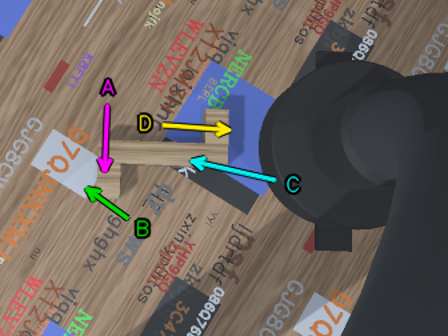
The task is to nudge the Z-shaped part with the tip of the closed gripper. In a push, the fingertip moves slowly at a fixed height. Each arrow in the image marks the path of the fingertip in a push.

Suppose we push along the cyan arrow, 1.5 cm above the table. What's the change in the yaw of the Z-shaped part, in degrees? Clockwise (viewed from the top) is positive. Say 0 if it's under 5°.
0

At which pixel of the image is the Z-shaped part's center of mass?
(162, 154)

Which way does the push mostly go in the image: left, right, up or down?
left

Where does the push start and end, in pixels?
From (274, 179) to (192, 161)
